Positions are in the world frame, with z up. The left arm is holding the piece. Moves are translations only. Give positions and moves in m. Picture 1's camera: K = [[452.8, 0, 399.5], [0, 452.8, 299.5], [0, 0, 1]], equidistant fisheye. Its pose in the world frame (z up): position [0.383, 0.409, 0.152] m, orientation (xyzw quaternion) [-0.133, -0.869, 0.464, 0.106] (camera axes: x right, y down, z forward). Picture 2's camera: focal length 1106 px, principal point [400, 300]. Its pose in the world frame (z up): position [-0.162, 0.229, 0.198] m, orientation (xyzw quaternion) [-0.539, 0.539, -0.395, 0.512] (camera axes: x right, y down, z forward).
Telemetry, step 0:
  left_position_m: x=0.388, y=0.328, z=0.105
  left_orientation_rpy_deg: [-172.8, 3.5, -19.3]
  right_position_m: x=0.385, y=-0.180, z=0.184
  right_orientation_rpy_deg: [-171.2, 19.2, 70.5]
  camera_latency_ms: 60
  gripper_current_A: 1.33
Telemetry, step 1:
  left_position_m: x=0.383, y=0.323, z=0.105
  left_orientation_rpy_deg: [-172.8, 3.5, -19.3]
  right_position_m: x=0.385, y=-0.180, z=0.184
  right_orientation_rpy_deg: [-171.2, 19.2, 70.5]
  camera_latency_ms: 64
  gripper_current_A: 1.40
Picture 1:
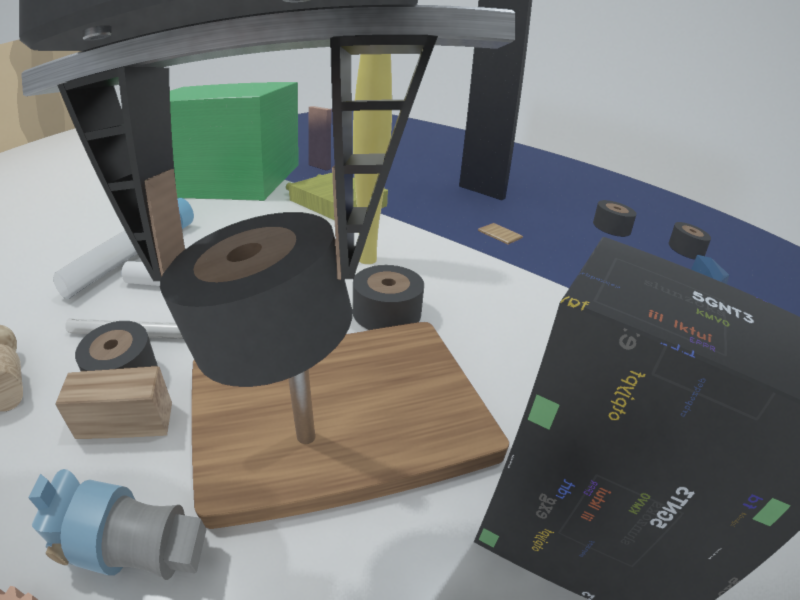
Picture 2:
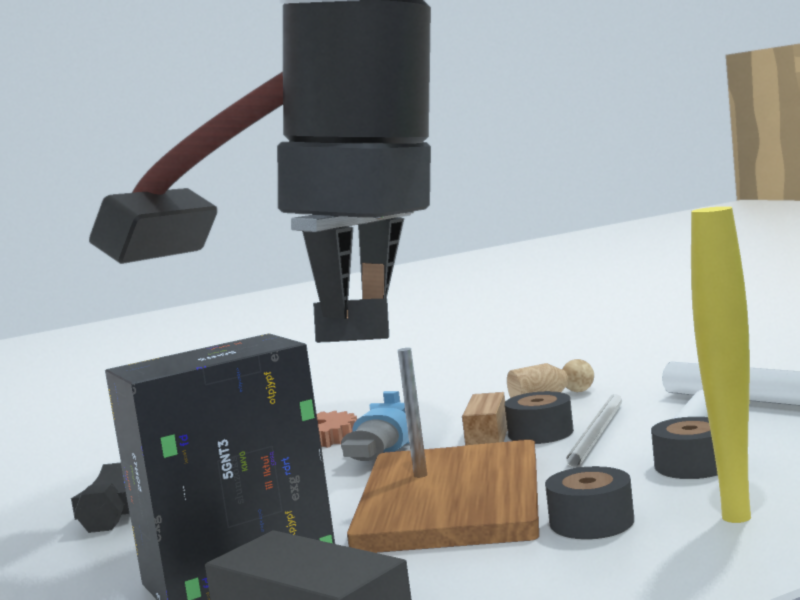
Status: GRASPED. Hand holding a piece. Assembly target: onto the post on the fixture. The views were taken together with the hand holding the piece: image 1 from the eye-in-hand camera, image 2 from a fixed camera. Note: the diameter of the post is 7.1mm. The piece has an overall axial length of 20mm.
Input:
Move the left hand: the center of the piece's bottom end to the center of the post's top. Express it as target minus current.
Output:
x=-0.007, y=-0.027, z=-0.006

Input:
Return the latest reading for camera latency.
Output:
64 ms

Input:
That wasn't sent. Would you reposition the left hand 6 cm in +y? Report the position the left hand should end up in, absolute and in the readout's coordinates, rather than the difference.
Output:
x=0.383, y=0.383, z=0.105
